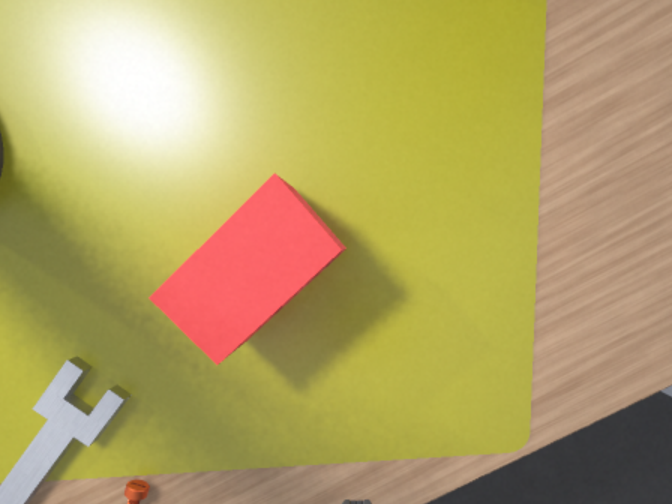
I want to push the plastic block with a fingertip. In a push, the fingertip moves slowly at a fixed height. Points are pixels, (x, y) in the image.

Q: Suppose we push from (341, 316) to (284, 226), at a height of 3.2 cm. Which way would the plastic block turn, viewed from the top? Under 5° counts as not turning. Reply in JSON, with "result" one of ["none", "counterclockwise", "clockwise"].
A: {"result": "counterclockwise"}
